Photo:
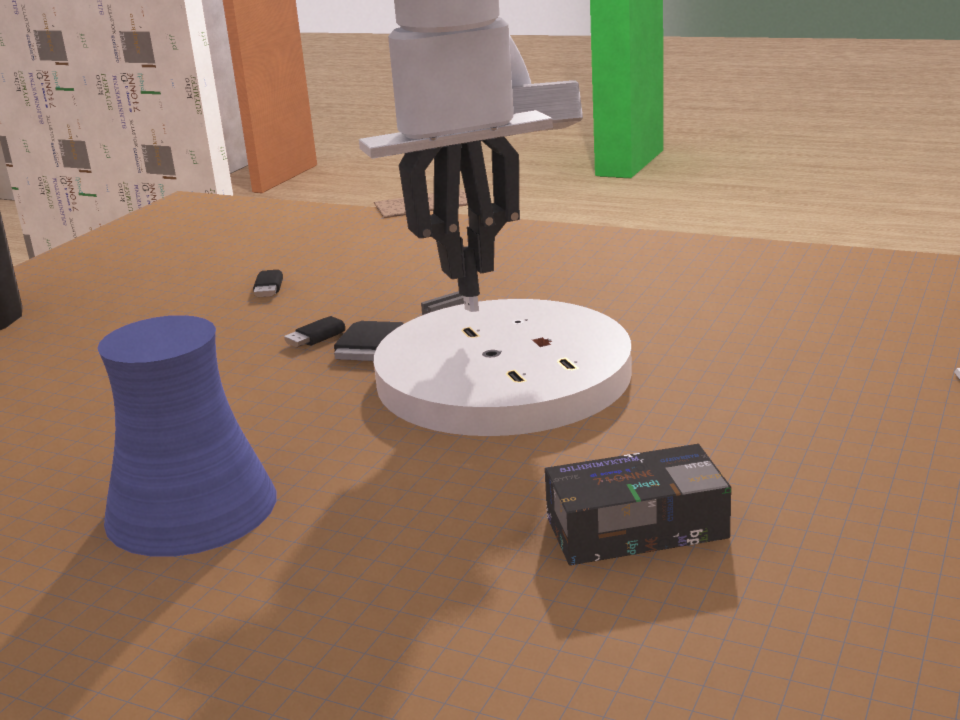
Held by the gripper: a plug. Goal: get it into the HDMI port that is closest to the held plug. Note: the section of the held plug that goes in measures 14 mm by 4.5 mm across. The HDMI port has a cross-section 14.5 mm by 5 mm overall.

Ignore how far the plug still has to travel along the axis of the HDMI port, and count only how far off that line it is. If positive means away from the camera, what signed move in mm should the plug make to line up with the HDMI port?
+5.1 mm
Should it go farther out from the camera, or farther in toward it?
Farther out from the camera, 5.1 mm.
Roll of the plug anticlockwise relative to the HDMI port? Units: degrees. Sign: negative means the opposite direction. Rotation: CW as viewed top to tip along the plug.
-0.4
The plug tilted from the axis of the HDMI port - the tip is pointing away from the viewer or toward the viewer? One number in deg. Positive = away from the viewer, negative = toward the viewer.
-11.4
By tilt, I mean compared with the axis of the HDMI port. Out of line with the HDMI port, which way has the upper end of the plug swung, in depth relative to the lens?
Away from the lens
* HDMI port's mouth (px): (469, 332)
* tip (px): (471, 310)
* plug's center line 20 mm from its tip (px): (467, 275)
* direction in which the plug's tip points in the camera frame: [0.11, 0.97, 0.23]
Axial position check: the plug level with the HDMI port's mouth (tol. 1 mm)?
no
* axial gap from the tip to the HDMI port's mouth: 0.0160 m
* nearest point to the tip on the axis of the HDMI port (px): (467, 307)
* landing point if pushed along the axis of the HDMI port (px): (473, 335)
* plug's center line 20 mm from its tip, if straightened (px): (468, 277)
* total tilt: 11.6°
